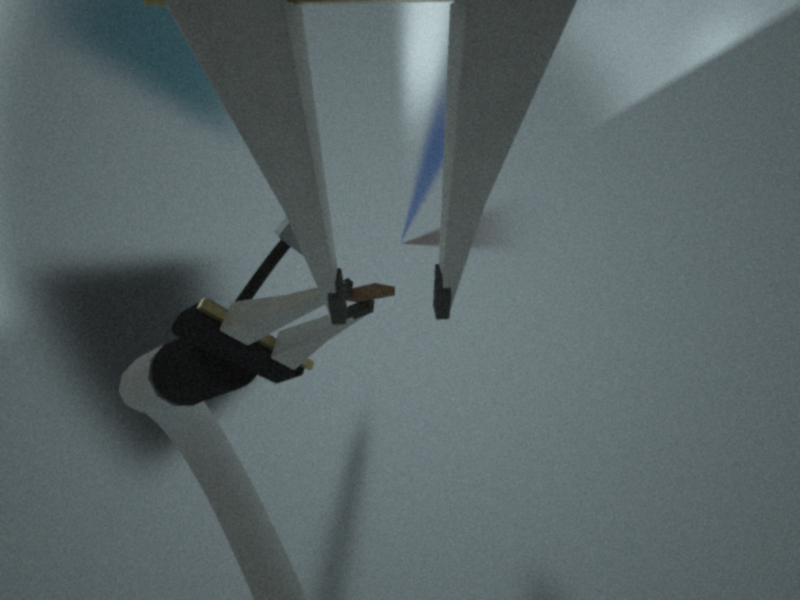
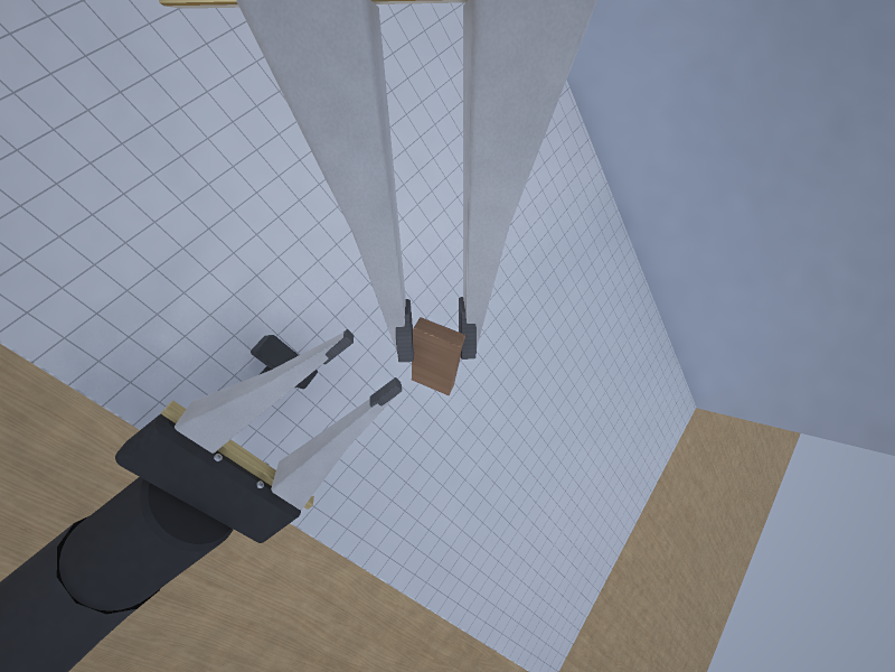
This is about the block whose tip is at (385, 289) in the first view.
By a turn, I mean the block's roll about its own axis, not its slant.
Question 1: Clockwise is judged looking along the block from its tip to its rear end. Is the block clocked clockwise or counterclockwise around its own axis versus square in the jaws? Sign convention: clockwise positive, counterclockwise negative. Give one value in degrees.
-26
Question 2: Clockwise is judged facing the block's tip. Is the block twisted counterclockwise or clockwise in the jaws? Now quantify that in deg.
Counterclockwise, 26°
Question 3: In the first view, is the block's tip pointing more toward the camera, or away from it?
Toward
